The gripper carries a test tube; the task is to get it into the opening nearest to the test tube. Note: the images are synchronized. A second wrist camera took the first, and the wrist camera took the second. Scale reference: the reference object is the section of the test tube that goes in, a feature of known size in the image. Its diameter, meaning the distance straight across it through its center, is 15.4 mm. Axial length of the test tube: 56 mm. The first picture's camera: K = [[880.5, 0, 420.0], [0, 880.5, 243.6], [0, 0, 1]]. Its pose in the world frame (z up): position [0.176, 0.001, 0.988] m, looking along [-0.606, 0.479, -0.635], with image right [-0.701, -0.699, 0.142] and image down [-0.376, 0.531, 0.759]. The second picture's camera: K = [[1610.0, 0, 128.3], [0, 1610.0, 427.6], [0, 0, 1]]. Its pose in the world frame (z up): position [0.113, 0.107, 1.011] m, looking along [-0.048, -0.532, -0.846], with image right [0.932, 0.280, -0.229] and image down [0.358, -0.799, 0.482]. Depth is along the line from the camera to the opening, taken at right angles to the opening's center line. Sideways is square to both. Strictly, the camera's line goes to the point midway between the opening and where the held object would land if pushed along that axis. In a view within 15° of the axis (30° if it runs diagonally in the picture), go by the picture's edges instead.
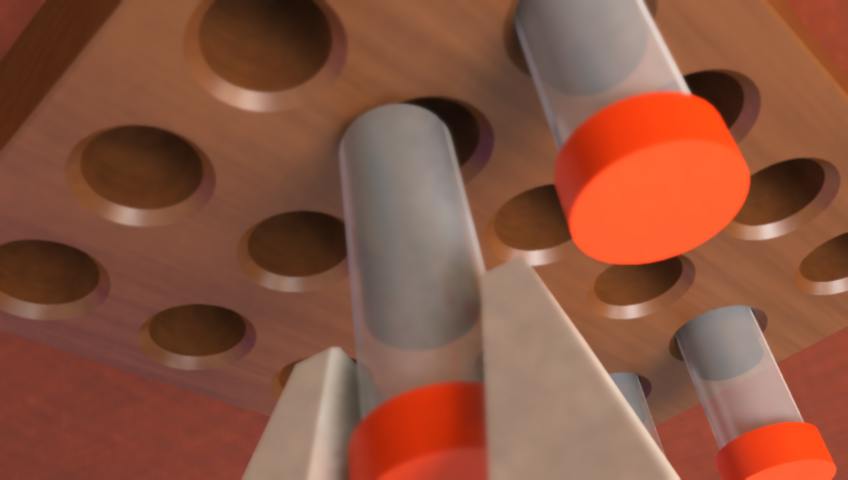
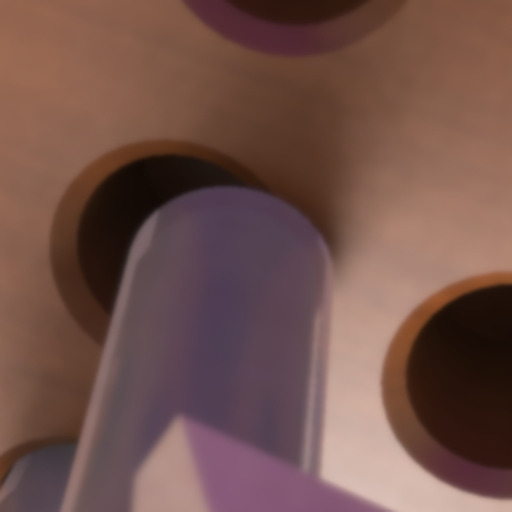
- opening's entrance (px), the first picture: [425, 150]
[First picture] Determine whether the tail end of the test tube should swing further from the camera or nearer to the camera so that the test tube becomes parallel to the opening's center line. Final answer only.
further
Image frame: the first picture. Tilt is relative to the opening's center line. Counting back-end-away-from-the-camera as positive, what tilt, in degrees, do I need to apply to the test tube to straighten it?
9.0 degrees
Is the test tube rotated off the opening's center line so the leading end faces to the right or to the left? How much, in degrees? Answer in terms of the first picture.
right, 0.1°
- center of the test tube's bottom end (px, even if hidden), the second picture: [231, 272]
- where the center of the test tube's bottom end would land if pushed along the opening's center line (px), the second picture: [234, 265]
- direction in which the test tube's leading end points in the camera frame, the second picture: [0.14, -0.60, 0.79]
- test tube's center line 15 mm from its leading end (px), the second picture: [212, 387]
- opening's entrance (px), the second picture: [172, 261]
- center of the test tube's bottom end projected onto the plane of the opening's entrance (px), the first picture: [394, 142]
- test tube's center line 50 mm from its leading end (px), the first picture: [447, 453]
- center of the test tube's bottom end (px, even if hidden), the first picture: [395, 148]
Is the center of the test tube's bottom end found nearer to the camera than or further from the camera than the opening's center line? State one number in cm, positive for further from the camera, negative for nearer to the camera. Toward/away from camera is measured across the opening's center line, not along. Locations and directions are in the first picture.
-0.26
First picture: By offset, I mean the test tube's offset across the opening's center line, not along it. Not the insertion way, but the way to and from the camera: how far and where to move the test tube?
2.6 mm farther from the camera
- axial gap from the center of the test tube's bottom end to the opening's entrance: 0.12 cm
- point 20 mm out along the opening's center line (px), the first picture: [448, 261]
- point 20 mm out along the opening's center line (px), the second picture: [109, 381]
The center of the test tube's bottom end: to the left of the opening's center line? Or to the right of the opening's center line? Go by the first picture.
left
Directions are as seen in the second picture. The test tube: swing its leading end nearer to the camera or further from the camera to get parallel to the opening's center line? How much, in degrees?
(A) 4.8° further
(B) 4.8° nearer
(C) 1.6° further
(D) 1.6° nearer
A
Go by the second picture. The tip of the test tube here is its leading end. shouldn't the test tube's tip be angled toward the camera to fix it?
no
